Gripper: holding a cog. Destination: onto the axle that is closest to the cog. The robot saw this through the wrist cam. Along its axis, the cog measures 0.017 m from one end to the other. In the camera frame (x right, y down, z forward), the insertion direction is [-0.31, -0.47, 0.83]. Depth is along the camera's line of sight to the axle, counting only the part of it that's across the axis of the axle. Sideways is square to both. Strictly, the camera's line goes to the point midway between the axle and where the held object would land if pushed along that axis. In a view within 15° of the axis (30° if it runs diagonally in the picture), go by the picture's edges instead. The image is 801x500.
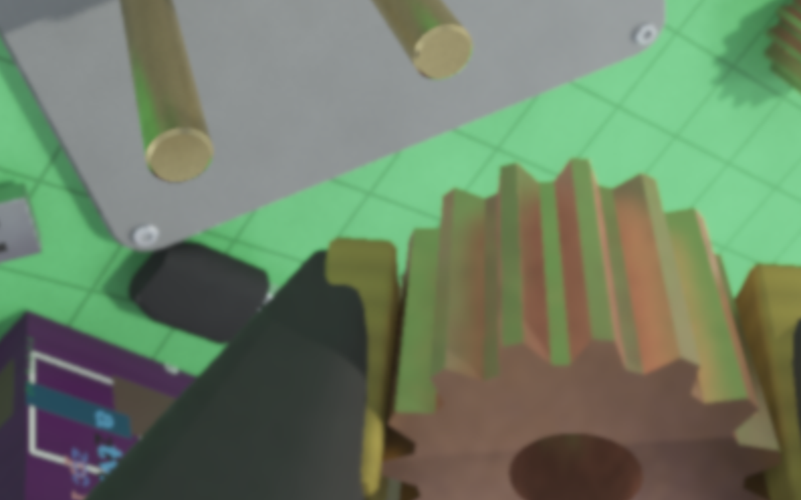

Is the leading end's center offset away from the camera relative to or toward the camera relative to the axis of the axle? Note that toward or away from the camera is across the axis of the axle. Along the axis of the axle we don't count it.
Away
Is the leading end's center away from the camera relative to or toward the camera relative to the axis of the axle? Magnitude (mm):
Away, 2.5 mm
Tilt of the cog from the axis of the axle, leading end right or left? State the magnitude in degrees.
Right, 20°
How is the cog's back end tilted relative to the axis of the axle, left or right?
Left
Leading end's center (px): (559, 283)
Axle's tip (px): (444, 54)
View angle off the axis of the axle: 38°
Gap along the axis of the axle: 30.5 mm
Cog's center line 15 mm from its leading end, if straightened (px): (659, 435)
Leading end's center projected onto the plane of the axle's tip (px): (429, 87)
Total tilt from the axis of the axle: 24°
